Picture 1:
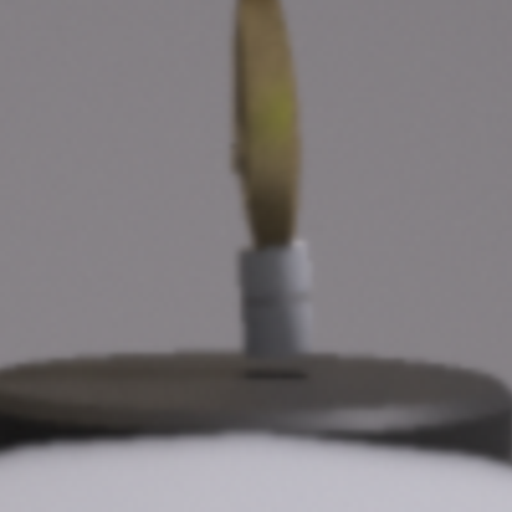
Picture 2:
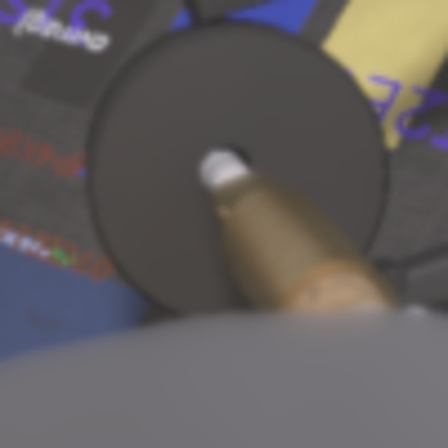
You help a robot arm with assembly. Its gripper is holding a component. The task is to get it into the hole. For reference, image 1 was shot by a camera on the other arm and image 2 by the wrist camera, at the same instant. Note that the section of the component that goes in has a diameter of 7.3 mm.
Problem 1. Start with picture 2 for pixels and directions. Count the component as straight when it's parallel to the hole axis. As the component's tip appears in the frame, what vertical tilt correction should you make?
Tip tilted down
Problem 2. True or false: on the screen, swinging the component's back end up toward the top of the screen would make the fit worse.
False
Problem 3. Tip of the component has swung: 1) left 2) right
1
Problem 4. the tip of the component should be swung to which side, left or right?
right
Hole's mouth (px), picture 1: [274, 375]
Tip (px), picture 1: [278, 352]
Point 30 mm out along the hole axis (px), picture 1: [281, 75]
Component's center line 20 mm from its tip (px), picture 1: [266, 157]
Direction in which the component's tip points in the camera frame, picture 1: [0.09, 0.96, 0.28]
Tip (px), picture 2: [221, 170]
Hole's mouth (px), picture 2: [229, 168]
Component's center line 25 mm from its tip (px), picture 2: [253, 212]
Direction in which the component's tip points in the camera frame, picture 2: [-0.26, -0.42, 0.87]
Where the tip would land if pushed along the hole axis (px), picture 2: [219, 168]
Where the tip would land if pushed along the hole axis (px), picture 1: [278, 373]
